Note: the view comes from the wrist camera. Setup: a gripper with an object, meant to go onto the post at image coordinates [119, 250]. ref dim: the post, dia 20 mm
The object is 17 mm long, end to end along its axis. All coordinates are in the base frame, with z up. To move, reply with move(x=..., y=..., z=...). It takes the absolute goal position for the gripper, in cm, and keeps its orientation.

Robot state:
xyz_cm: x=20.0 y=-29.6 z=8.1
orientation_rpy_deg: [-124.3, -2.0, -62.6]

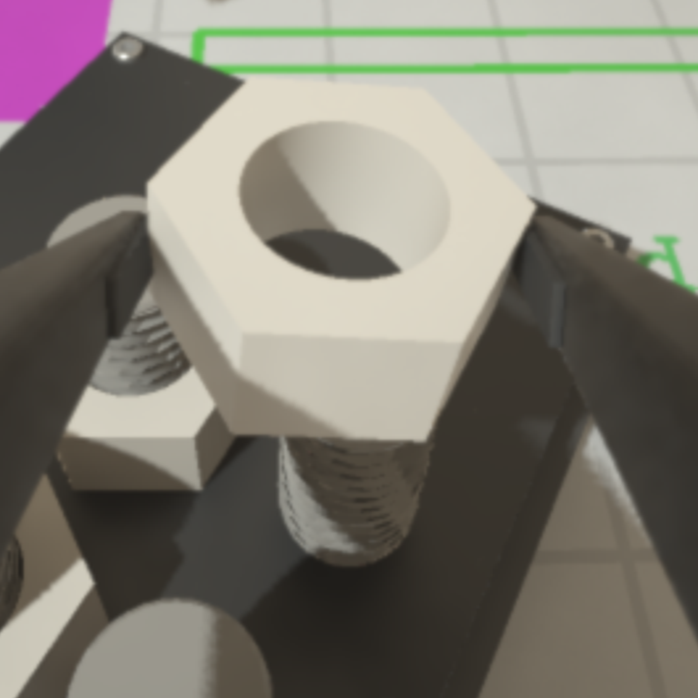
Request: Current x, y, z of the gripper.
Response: x=20.0 y=-29.6 z=8.1
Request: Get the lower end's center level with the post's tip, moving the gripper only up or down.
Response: move(x=20.0, y=-29.6, z=6.7)
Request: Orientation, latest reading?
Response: [-124.3, -2.0, -62.6]
